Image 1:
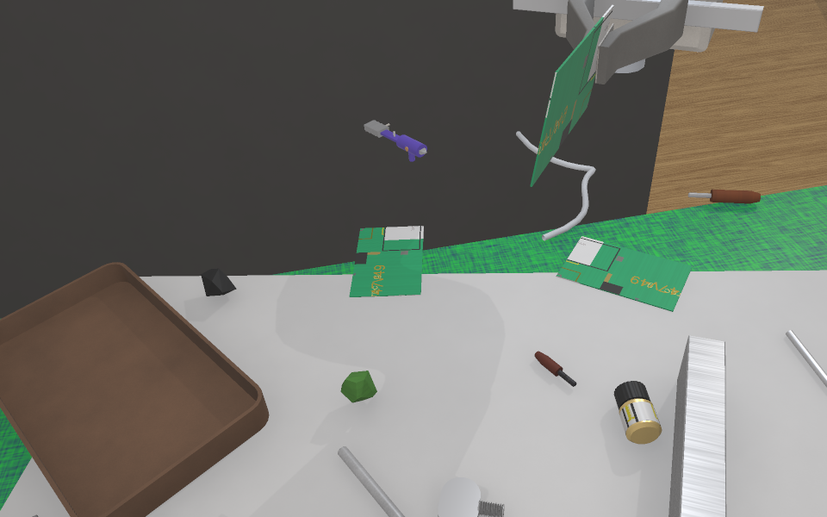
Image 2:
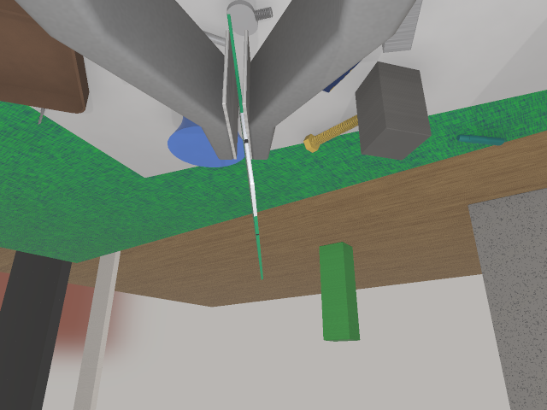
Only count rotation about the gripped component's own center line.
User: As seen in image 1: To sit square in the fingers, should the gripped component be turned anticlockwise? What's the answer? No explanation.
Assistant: yes
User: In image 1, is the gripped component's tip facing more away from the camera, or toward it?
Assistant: toward
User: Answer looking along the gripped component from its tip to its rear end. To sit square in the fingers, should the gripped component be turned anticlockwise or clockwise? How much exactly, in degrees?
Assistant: anticlockwise, 8°
